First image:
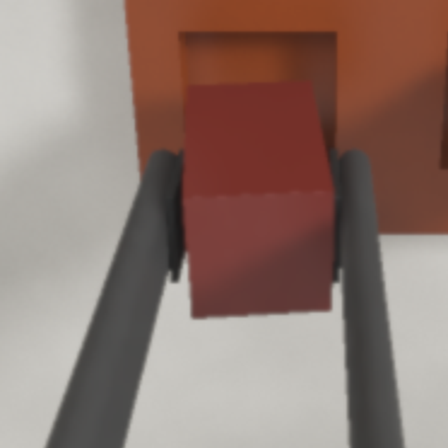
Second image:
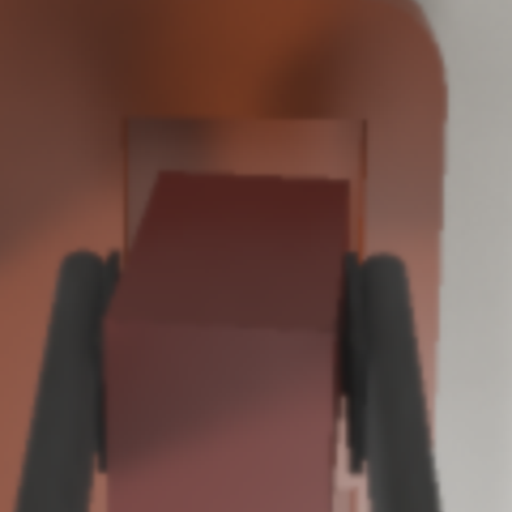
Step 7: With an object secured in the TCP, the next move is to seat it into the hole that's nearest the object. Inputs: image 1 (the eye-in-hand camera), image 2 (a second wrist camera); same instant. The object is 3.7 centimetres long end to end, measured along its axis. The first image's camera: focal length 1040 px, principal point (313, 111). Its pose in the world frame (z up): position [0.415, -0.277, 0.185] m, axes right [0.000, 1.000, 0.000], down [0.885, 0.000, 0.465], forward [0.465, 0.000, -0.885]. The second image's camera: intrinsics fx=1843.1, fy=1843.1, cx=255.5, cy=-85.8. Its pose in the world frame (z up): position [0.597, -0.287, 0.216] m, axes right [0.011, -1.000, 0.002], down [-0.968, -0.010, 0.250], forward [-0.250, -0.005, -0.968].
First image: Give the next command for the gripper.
Tilt the object's tail end 5.2° to the left, pivoting on its leading end. Then guide it straight in.
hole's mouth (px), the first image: (259, 102)
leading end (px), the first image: (250, 137)
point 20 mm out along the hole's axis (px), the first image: (254, 156)
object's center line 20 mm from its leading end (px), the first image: (255, 197)
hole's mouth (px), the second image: (243, 231)
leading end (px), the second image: (253, 263)
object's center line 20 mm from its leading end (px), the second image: (235, 346)
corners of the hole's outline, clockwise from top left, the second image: (122, 117), (367, 119), (361, 342), (124, 340)
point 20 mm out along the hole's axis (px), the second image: (243, 307)
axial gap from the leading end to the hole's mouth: 11.3 mm
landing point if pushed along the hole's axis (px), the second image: (253, 222)
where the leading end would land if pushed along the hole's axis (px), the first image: (254, 108)

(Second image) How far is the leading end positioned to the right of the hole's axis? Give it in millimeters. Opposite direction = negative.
1.1

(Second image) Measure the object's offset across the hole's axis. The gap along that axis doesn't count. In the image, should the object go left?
Yes
